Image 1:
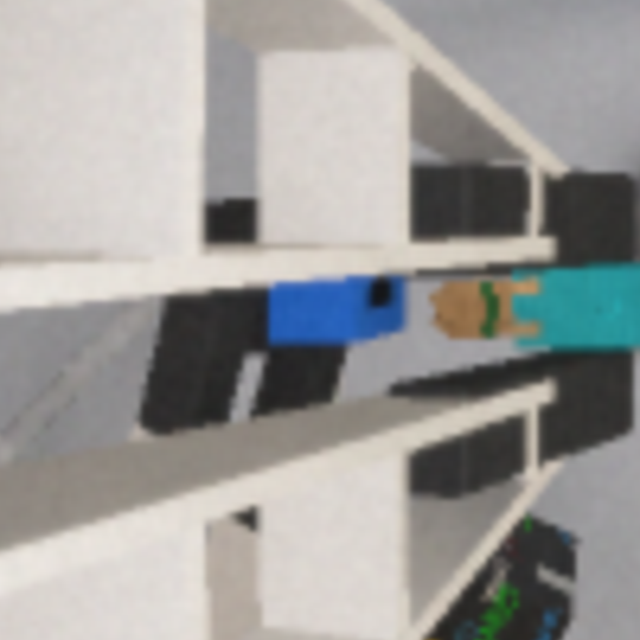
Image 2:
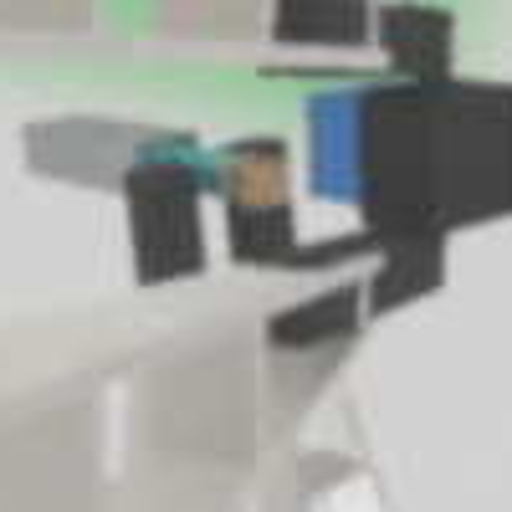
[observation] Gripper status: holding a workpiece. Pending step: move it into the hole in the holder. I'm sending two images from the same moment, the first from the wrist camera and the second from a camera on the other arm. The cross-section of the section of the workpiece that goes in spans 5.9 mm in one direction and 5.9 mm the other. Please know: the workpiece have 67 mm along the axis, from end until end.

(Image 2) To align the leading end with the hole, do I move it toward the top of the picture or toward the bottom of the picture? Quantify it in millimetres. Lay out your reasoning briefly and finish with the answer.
Leading end at (281, 186), hole at (344, 137)
Gap along the axis ≈ 10.2 mm
Pushed straight in, it lands at (331, 196)
Its miss has a component of 59.8 px toward the bottom of the picture
Scale that way ≈ 7.38 px/mm
Offset = 59.8 / 7.38 = 8.1 mm
Answer: 8.1 mm up
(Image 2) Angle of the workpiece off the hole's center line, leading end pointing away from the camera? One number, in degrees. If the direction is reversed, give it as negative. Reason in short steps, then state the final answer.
Leading end at (281, 186)
50 mm back along its center line: (99, 152)
If it were straight, that would be at (88, 146)
The difference has a component of 12.0 px further from the camera
At about 4.85 px/mm, that's 12.0 / 4.85 = 2.5 mm
Its back end leans asin(2.5 / 50) = 3° that way, so its leading end points nearer to the camera
Answer: -3
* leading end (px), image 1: (436, 309)
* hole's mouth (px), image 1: (380, 275)
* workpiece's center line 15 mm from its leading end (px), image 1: (567, 306)
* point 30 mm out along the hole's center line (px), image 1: (633, 279)
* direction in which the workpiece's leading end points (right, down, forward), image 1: [-0.94, 0.00, 0.35]
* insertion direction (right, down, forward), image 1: [-0.95, -0.04, 0.32]
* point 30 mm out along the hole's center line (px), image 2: (208, 116)
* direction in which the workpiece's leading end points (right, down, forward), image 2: [0.72, 0.13, -0.68]
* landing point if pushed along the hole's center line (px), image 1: (351, 307)
